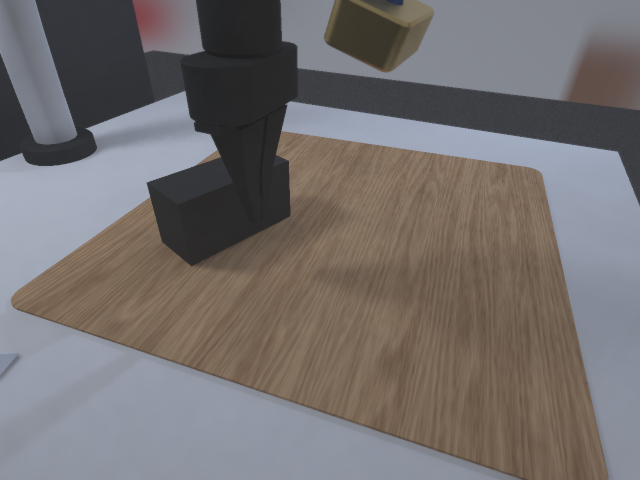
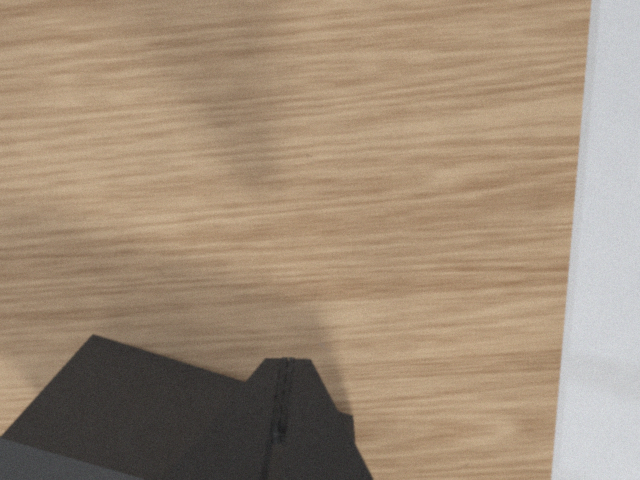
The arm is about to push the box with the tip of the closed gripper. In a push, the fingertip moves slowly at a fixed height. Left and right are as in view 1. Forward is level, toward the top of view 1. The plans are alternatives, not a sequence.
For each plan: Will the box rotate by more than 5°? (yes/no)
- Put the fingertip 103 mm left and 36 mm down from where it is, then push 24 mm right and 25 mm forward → no
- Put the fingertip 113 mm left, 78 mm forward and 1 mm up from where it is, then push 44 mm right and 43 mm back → yes
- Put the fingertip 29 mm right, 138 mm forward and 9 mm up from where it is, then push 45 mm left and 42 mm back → no
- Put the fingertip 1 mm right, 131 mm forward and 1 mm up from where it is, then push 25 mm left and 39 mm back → no
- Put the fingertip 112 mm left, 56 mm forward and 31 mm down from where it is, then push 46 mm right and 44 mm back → yes
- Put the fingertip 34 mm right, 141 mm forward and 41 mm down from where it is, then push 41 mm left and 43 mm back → no
